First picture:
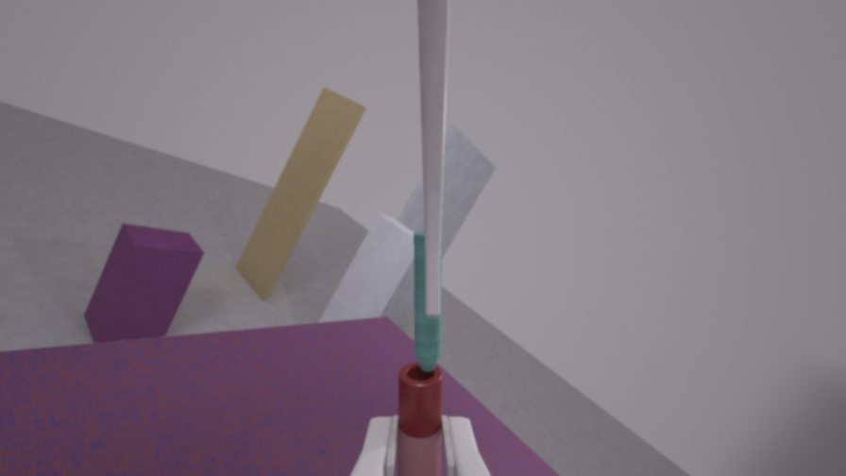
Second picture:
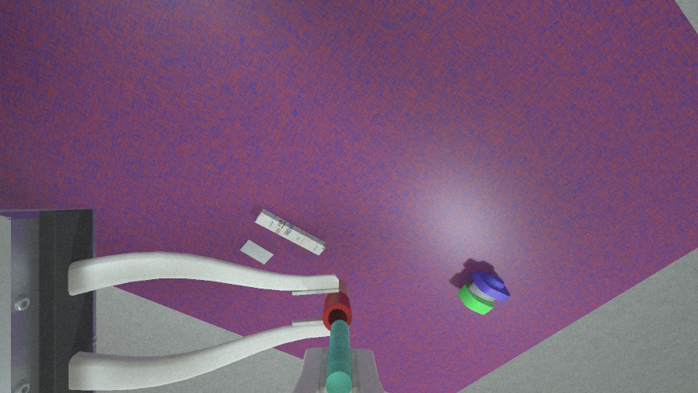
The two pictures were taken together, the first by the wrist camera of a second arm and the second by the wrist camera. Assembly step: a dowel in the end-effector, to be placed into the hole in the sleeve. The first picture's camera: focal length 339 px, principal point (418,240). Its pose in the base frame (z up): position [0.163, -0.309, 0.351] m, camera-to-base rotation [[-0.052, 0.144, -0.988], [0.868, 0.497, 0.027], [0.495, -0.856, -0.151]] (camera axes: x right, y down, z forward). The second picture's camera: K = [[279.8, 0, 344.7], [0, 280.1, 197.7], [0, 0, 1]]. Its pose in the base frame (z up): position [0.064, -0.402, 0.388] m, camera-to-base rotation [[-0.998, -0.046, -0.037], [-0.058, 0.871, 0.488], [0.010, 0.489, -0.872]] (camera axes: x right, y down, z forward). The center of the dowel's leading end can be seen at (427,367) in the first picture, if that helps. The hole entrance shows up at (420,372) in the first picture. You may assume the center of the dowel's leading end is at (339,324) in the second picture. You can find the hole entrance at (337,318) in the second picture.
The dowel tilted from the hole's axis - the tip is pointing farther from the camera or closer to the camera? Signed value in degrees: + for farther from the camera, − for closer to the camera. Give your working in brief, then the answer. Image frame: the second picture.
If it were straight, the dowel would be seen about 24° from end-on
It's seen about 24° from end-on
Its back end leans 24 - 24 = 0°
So: 0
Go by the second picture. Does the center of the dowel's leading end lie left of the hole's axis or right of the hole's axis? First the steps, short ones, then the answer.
Tip at (339,324), hole at (337,318)
Gap along the axis ≈ 1.1 mm
Pushed straight in, it lands at (339,323)
Its miss has a component of 2.4 px right
Scale that way ≈ 2.06 px/mm
Offset = 2.4 / 2.06 = 1.2 mm
So: Right
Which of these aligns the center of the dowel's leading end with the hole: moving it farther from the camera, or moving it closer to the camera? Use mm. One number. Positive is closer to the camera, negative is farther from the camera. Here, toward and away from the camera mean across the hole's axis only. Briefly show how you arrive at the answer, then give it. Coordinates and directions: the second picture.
The second picture: tip at (339,324), hole at (337,318)
The first picture: tip at (427,367), hole at (420,372)
Let g be the gap along the axis, d the offset away from the second picture's camera, and s the offset to the right in the second picture
s ≈ 1.1 mm
In the second picture it looks 2.6 mm out along the axis: 0.4 g + 0.92 d - 0.01 s = 2.6
In the first picture it looks 1.6 mm out along the axis: 0.87 g + 0.02 d + 0.49 s = 1.6
Solving: g = 1.2 mm, d = 2.3 mm
So: 2.3
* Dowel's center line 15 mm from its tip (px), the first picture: (427,324)
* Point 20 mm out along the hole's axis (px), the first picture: (421,313)
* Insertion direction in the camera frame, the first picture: [-0.01, 0.99, 0.15]
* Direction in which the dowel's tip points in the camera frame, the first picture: [0.01, 0.99, 0.17]
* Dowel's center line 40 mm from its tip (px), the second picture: (338,376)
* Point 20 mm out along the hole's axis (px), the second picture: (337,339)
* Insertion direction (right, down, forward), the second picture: [-0.04, 0.00, 1.00]
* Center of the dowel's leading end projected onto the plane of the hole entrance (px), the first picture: (427,370)
